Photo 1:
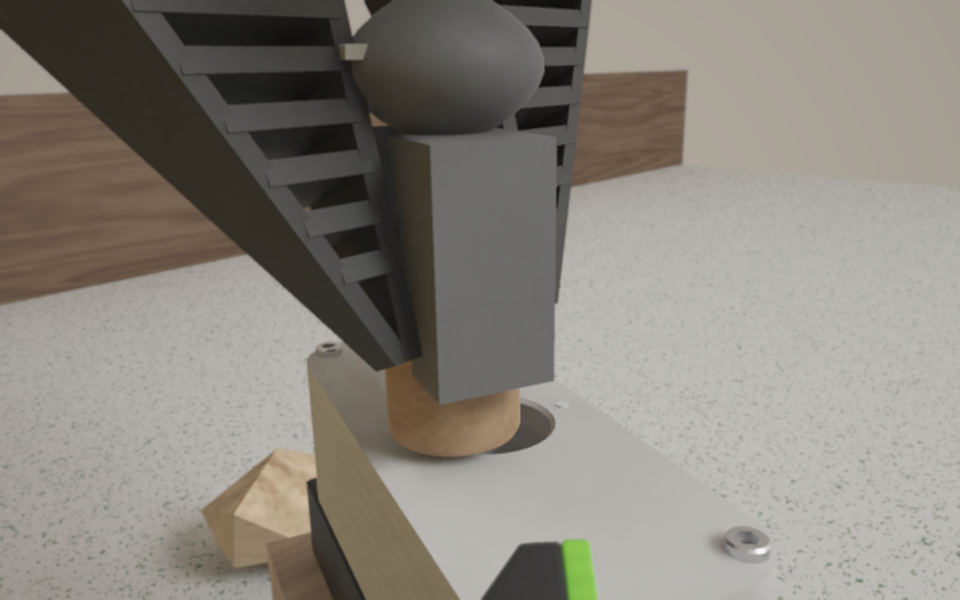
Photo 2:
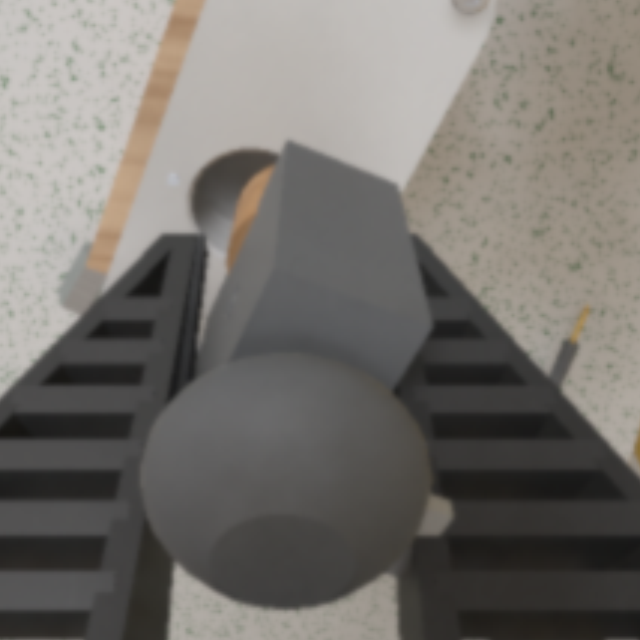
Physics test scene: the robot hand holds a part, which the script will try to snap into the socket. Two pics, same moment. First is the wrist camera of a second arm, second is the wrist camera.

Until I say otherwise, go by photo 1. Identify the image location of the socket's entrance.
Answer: (487, 421)
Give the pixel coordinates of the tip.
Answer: (454, 426)
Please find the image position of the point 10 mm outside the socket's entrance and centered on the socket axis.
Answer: (486, 364)
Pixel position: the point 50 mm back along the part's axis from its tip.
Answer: (444, 94)
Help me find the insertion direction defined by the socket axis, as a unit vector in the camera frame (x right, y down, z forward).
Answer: [0.02, 0.96, 0.29]
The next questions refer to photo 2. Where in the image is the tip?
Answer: (299, 216)
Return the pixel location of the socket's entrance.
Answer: (253, 210)
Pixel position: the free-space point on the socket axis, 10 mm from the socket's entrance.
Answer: (248, 240)
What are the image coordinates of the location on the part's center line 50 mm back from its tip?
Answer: (288, 451)
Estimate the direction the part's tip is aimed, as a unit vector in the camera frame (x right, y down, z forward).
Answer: [0.00, -0.45, 0.89]
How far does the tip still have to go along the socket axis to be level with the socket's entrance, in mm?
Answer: 2.1 mm
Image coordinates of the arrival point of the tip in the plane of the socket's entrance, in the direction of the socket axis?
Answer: (299, 210)
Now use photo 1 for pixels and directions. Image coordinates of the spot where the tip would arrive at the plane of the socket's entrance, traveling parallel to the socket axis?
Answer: (454, 438)
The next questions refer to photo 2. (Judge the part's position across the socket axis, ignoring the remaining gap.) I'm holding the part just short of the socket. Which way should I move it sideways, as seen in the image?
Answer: Left.
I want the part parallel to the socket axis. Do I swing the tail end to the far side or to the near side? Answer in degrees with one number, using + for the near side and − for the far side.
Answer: 0
